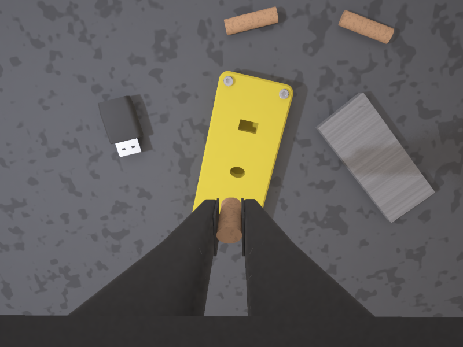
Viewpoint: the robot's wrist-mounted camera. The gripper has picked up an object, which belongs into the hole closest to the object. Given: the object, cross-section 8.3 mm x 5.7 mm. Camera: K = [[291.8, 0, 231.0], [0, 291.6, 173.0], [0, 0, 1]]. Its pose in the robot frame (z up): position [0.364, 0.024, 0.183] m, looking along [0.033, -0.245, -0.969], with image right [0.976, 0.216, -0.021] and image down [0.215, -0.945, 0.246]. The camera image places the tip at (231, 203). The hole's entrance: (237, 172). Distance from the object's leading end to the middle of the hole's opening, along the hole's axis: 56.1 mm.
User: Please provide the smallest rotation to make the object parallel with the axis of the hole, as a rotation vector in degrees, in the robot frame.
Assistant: [0, 0, 0]

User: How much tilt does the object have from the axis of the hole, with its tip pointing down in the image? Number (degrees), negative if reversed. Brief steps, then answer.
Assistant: Tip at (231, 203)
20 mm back along its center line: (229, 223)
If it were straight, that would be at (229, 223)
The difference has a component of 0.0 px up in the image
At about 2.63 px/mm, that's 0.0 / 2.63 = 0.0 mm
Its rear end leans asin(0.0 / 20) = 0° that way
Answer: 0

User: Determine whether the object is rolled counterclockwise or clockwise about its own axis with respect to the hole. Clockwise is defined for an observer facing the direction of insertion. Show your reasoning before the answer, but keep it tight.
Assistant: Across its tip, its midline runs from (221, 203) to (240, 203)
Matched to the hole, that would run from (221, 201) to (240, 205)
So it's rolled about 13° counterclockwise
Answer: counterclockwise

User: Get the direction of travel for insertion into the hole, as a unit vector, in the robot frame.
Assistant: [0.00, 0.00, -1.00]

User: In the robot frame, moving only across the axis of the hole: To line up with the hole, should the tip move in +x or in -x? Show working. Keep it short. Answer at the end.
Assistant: Move right ≈ 2.6 mm, along [0.98, 0.22, 0.00]
Move down in the image ≈ 0.4 mm, along [0.22, -0.98, 0.00]
x: 2.6 × 0.98 + 0.4 × 0.22 = 2.6 mm
Answer: +x

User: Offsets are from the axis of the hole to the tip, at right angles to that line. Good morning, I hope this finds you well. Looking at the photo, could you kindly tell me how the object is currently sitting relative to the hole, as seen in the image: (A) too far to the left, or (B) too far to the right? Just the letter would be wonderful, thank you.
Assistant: A

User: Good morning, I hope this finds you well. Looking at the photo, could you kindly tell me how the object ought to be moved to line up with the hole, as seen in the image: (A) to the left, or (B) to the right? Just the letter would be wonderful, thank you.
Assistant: B

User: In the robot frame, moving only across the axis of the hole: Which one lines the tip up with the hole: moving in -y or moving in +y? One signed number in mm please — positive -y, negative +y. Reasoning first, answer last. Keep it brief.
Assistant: Move right ≈ 2.6 mm, along [0.98, 0.22, 0.00]
Move down in the image ≈ 0.4 mm, along [0.22, -0.98, 0.00]
y: 2.6 × 0.22 + 0.4 × -0.98 = 0.2 mm
Answer: -0.2

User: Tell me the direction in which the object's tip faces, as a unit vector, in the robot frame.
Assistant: [0.00, 0.00, -1.00]

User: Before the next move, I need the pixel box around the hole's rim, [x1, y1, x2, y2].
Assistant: [229, 166, 245, 177]

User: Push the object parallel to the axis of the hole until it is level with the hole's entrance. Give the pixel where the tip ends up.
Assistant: (233, 171)
